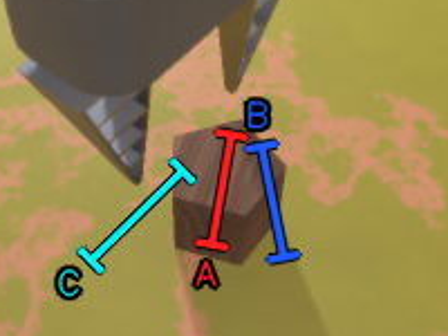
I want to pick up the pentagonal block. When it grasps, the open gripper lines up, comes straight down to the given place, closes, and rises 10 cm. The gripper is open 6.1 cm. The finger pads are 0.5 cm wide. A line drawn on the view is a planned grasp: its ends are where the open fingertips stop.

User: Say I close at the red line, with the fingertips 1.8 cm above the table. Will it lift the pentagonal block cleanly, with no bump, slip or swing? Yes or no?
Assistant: Yes
